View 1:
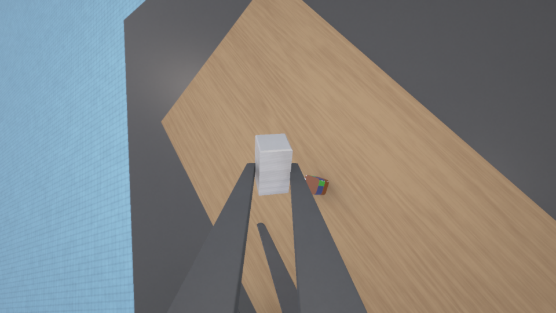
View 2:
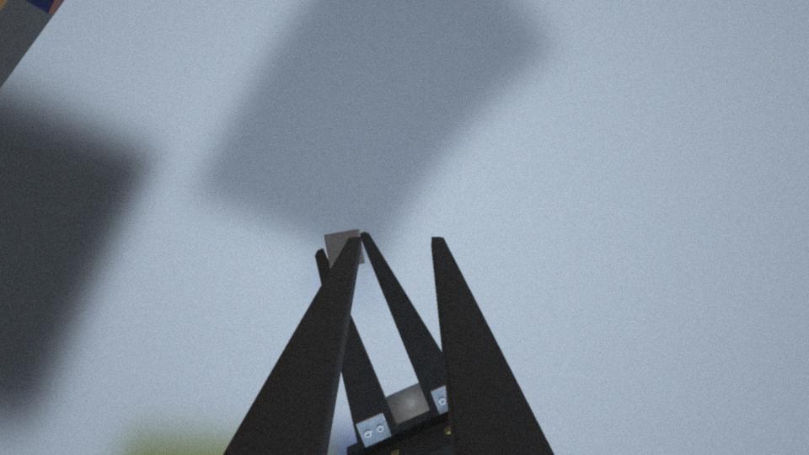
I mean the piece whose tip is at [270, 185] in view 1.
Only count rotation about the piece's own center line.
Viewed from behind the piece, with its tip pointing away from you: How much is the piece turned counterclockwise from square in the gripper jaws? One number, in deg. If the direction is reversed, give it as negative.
12

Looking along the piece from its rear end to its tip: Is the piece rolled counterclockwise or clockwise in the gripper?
Counterclockwise

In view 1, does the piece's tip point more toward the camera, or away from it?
Away

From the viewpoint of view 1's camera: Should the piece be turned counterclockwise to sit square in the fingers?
No

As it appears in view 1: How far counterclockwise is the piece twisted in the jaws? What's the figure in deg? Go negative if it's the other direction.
12

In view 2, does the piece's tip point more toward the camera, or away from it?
Toward
